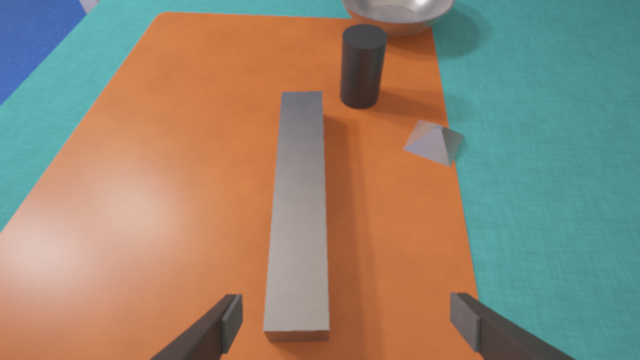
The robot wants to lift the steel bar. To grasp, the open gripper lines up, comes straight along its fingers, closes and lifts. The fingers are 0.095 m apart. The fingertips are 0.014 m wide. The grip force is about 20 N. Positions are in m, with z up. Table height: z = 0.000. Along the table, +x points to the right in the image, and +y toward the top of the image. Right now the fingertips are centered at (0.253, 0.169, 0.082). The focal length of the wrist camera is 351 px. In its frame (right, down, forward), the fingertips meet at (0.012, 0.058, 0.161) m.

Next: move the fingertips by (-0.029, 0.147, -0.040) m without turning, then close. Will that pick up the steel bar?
No.

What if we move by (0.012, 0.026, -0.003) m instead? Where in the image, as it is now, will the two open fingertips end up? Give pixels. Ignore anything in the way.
(275, 257) and (460, 255)

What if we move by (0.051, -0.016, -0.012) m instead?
(353, 349) and (561, 348)

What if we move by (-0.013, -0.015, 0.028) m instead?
(190, 325) and (445, 324)

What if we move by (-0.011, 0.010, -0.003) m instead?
(223, 288) and (419, 287)
